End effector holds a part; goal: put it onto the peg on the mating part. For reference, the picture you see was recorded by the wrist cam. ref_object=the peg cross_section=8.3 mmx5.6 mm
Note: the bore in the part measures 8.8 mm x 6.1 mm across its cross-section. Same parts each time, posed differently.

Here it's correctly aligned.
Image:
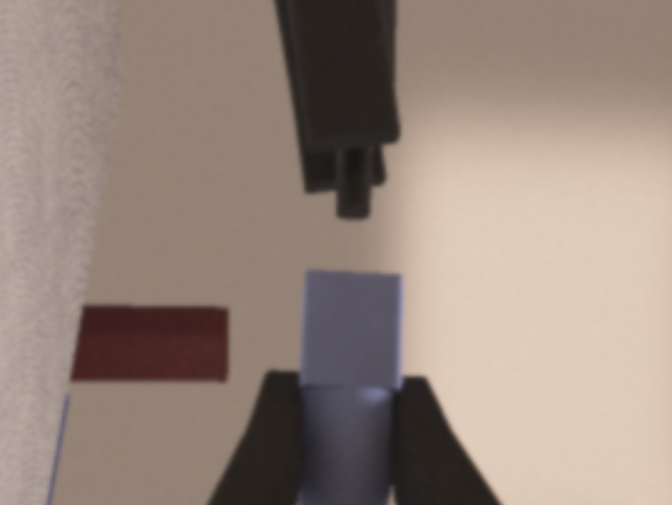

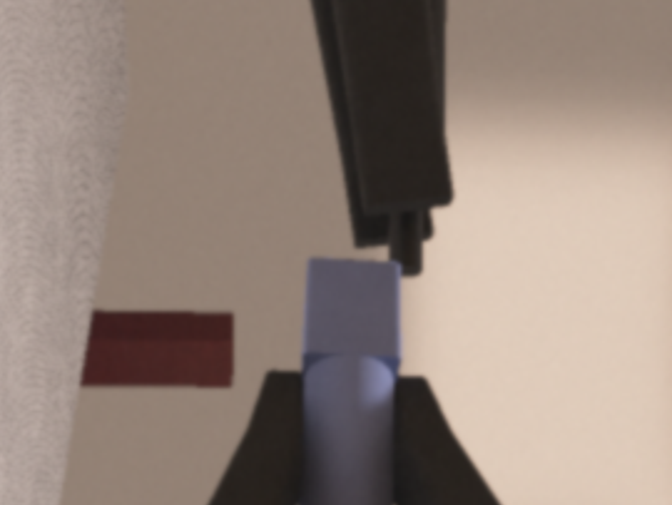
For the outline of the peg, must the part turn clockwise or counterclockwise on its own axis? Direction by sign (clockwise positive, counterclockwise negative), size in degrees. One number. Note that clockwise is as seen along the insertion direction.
0.0
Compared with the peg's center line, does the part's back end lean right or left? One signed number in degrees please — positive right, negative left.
1.0
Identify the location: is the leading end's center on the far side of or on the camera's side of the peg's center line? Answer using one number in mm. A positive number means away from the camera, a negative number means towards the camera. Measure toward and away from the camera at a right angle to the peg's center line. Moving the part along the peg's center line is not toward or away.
-1

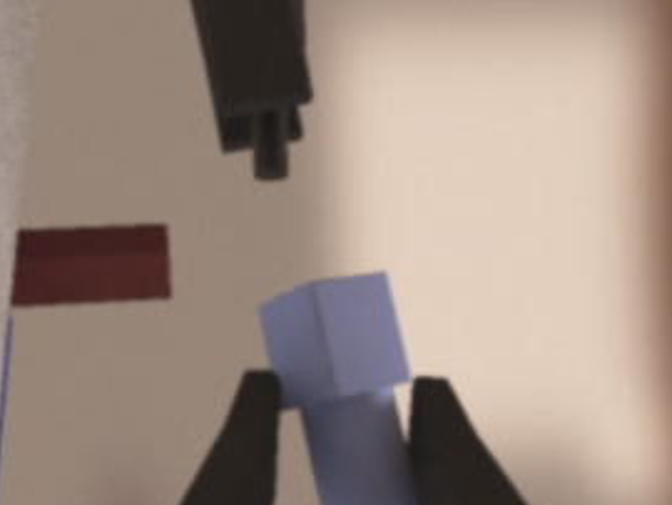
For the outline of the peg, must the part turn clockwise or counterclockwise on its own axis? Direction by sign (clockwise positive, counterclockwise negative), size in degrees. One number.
-26.0
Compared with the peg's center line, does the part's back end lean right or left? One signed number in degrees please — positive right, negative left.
10.9
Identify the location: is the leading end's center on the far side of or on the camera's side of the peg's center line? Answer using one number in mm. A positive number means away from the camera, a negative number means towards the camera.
-1

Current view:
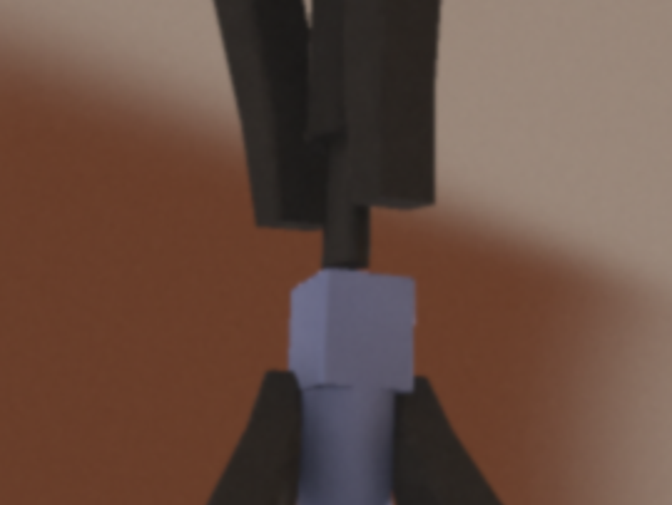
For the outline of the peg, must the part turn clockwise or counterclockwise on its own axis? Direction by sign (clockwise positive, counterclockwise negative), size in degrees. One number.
27.9
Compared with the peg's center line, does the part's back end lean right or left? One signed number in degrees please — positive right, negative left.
0.0
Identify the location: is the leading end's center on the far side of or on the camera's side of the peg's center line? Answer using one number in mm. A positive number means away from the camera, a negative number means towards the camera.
2

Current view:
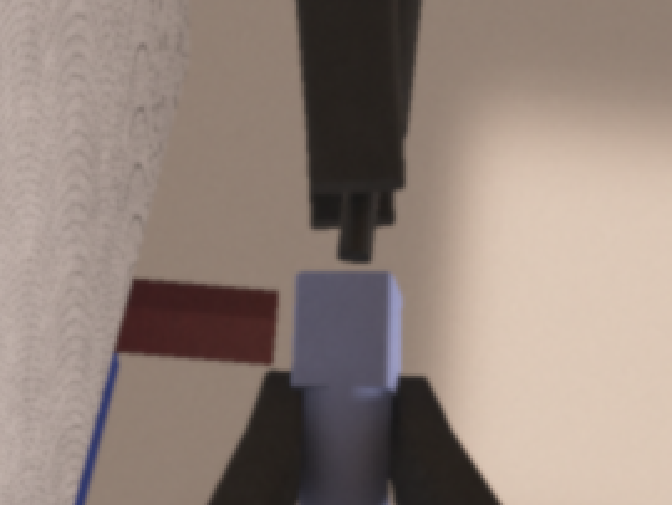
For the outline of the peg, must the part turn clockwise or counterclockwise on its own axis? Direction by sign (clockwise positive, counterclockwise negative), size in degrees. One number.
9.4
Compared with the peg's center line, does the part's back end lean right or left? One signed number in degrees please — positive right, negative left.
4.7
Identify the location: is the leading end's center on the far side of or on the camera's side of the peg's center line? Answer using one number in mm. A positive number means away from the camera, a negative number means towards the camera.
4

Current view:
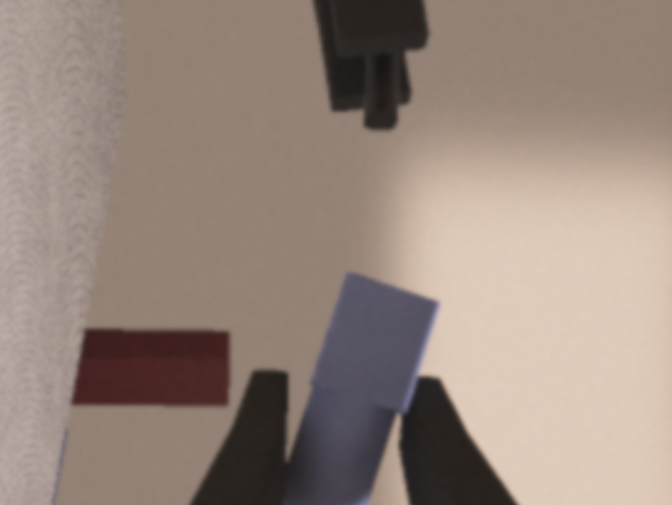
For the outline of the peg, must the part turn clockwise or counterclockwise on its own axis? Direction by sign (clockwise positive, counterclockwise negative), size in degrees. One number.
0.0
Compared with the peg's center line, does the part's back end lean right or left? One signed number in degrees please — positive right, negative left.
-16.9
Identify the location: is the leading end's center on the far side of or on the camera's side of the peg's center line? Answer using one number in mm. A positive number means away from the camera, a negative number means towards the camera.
0

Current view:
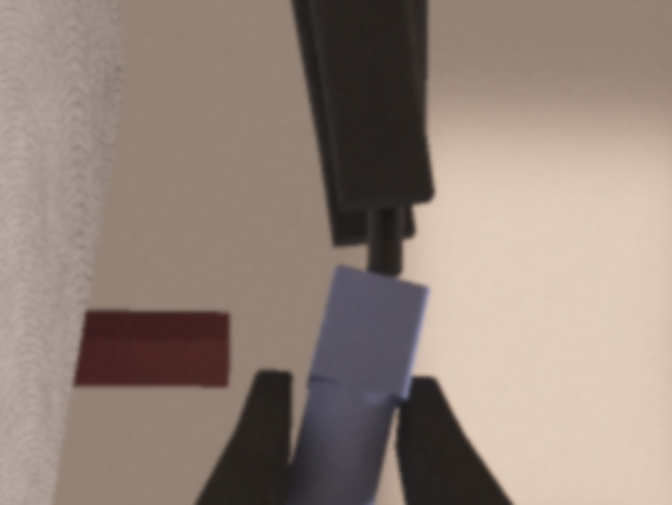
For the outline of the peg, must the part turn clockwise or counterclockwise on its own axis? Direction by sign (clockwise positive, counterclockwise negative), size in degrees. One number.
0.1
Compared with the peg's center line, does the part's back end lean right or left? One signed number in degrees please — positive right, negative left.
-11.5
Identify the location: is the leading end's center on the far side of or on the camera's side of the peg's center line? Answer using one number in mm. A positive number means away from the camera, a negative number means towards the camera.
1

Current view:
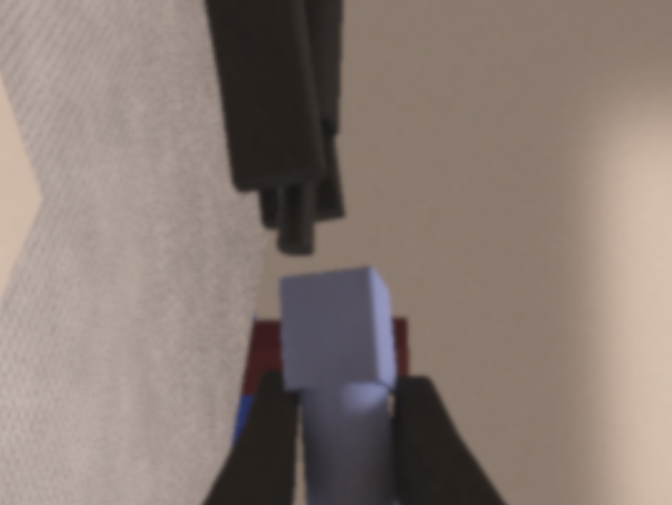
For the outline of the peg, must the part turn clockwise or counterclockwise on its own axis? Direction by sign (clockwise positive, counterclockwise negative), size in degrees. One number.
2.9
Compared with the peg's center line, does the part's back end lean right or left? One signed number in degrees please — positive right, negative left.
6.0
